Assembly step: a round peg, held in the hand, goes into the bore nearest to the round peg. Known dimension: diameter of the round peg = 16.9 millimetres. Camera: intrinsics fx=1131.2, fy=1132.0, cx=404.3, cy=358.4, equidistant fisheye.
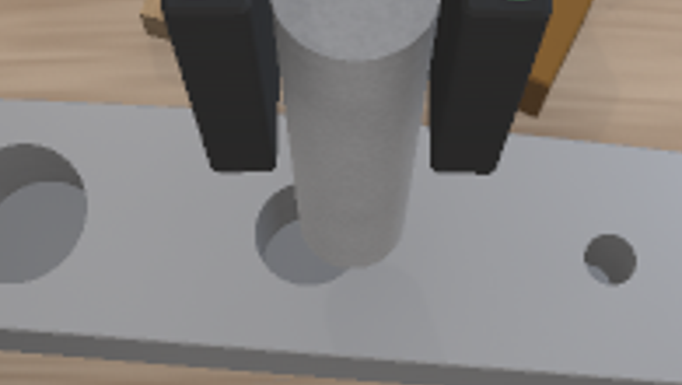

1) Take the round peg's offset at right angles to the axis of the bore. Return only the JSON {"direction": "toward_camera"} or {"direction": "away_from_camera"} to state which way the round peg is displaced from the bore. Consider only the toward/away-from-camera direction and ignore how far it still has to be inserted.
{"direction": "toward_camera"}

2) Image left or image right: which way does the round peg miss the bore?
Image right

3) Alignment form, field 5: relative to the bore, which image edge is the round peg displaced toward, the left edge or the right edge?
Right edge
